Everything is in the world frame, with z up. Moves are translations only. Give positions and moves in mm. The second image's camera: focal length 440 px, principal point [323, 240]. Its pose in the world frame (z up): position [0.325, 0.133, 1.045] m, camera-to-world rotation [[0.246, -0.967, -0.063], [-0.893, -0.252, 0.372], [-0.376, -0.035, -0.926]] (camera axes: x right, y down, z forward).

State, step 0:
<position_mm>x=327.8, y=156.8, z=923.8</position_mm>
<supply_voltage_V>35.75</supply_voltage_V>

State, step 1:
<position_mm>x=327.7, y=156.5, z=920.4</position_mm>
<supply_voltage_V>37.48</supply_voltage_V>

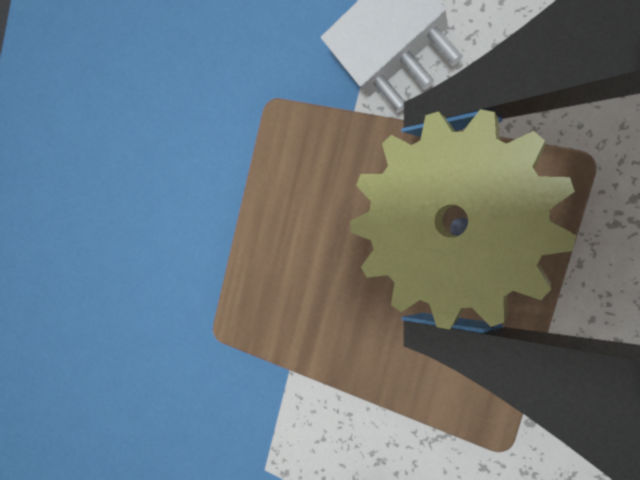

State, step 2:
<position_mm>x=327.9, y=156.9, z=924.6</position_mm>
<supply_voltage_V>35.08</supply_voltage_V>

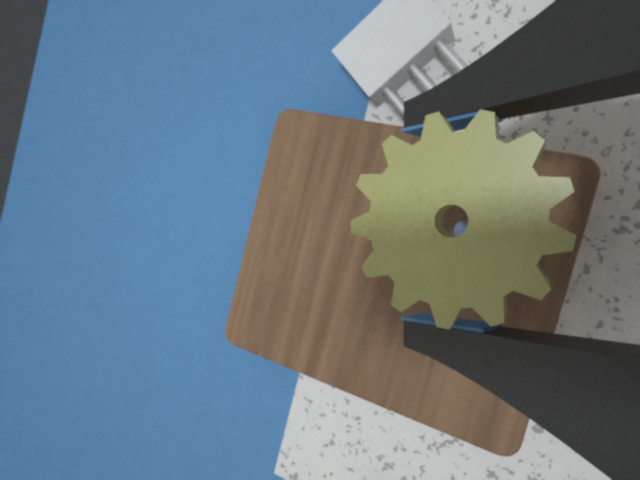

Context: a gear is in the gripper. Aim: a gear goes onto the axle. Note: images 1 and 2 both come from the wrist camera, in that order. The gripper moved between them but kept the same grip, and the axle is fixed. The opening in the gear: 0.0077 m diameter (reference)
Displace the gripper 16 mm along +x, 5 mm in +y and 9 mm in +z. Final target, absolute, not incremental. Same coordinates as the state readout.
x=343.9, y=161.9, z=933.6
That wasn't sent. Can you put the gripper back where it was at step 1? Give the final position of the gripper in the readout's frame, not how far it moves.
x=327.7, y=156.5, z=920.4
